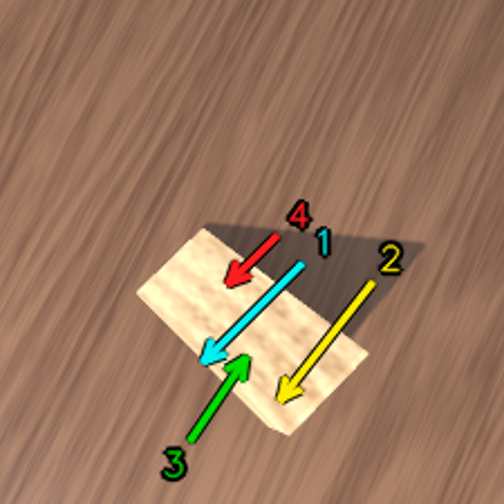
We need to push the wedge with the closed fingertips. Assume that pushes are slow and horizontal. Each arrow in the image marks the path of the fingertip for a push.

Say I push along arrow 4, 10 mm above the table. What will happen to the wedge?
It slides, and turns counterclockwise by about 20° (seen from above).
